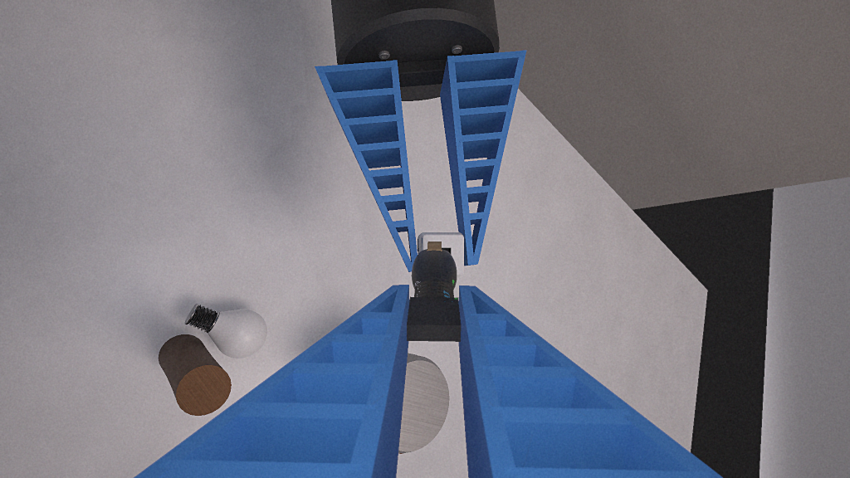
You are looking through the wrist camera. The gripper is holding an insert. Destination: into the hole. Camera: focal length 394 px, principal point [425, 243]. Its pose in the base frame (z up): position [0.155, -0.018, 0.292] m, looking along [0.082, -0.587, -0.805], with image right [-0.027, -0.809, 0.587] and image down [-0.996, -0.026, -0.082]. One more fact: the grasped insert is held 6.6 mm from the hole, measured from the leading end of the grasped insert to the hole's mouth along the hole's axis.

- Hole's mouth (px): [443, 255]
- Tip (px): [434, 247]
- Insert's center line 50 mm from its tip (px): [434, 304]
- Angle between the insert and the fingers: 0°
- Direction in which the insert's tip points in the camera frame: [0.02, -0.35, 0.94]
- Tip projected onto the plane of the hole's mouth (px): [433, 247]
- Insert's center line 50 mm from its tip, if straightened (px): [447, 247]
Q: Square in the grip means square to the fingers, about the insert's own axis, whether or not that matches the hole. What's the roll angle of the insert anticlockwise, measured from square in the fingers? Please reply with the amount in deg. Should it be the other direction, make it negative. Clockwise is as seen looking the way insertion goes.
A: 0
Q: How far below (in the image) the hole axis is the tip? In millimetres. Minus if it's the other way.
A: -3.4
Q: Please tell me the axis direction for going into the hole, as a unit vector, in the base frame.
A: [0.07, -0.54, -0.84]
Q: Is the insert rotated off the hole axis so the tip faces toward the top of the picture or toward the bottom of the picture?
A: Up
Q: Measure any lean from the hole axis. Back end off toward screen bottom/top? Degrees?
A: Toward screen bottom, 21°
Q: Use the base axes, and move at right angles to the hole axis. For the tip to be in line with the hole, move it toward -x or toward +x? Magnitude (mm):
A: -x, 3.5 mm
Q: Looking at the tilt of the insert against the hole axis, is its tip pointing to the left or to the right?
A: Right
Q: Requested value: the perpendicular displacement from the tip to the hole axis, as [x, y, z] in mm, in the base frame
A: [-3.5, -3.9, 2.2]
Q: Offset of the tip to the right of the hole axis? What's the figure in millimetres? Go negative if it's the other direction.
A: -4.5
